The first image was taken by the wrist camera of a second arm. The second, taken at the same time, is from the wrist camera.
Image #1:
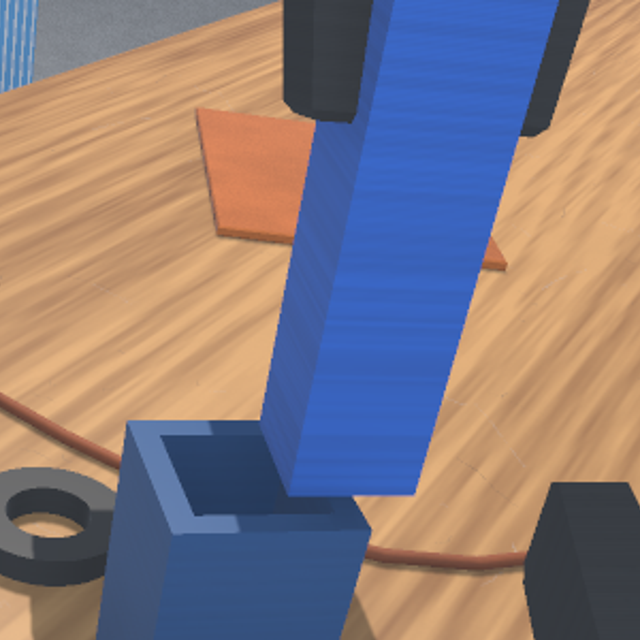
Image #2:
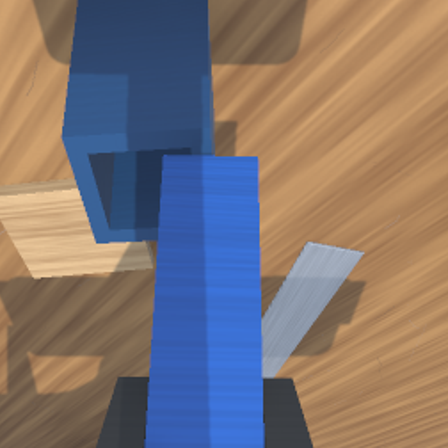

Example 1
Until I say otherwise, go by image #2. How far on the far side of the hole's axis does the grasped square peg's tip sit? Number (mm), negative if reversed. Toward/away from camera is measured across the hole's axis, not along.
-2.3

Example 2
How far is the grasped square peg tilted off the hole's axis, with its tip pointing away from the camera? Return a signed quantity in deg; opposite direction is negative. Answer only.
-1
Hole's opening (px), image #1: (245, 473)
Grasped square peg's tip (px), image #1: (334, 459)
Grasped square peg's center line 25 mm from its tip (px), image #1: (369, 314)
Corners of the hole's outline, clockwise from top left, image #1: (159, 434), (291, 434), (335, 513), (194, 515)
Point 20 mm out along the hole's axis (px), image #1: (270, 357)
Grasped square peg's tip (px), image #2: (210, 193)
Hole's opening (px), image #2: (146, 192)
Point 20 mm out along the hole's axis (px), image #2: (144, 260)
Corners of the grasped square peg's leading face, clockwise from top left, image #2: (163, 155), (258, 156), (250, 226), (168, 224)
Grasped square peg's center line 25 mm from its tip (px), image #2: (208, 282)
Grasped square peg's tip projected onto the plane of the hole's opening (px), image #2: (209, 186)
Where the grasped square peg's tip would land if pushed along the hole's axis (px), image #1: (331, 470)

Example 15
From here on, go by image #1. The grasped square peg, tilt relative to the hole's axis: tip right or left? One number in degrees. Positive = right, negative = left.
1
